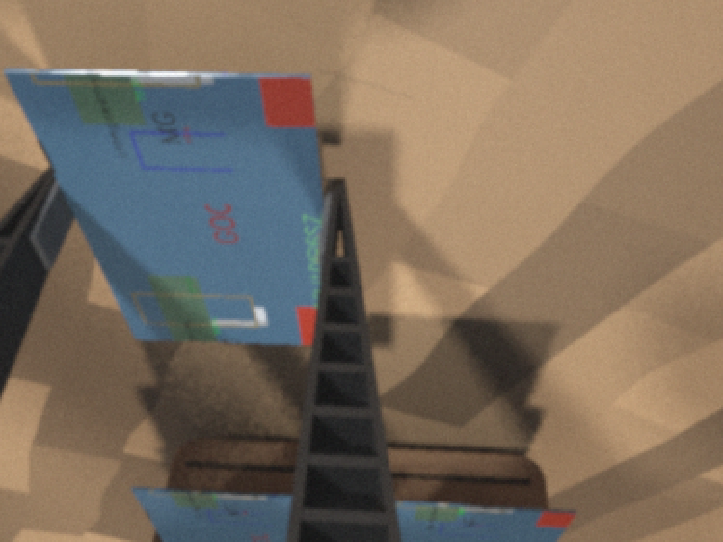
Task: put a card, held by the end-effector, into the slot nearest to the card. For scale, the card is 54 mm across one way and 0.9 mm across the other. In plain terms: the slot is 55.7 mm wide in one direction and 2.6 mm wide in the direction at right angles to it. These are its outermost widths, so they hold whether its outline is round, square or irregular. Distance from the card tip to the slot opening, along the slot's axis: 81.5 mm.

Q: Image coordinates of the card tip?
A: (235, 341)
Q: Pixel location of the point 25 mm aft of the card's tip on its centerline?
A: (219, 285)
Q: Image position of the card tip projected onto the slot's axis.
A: (235, 344)
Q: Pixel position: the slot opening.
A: (263, 467)
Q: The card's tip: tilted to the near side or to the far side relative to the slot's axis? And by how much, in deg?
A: 1 deg to the near side
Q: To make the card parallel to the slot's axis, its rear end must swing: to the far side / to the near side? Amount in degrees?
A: 1 deg to the near side
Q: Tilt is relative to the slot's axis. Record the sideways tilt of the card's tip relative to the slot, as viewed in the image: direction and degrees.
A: Right, 2°
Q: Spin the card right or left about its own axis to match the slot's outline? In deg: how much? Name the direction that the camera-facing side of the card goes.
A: 0 deg
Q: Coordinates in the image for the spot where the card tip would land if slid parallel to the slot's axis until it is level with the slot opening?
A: (263, 465)
